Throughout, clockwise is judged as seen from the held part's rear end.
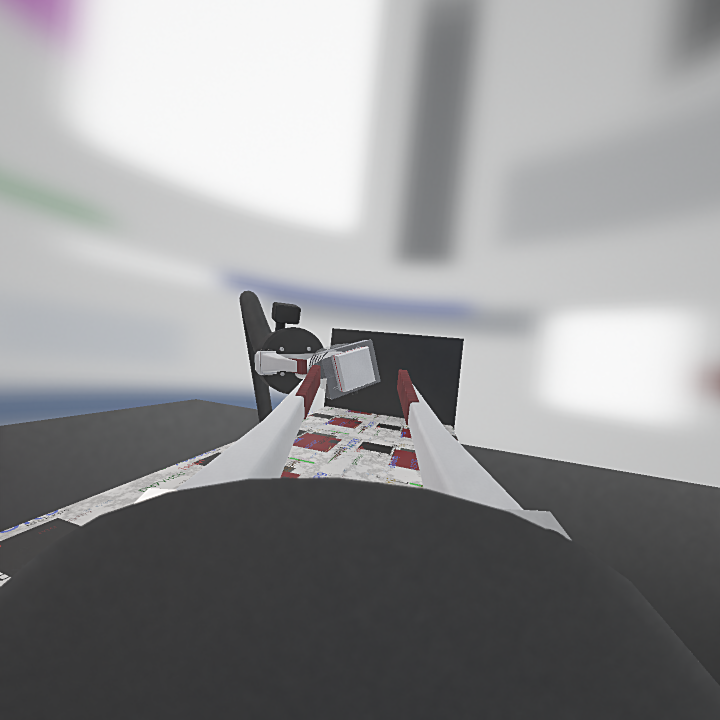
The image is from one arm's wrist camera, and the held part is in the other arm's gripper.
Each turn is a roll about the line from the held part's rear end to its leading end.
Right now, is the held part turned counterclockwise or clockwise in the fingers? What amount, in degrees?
clockwise, 13 degrees
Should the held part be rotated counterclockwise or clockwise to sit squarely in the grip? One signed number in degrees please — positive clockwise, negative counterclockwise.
-13
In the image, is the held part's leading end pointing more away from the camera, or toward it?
toward
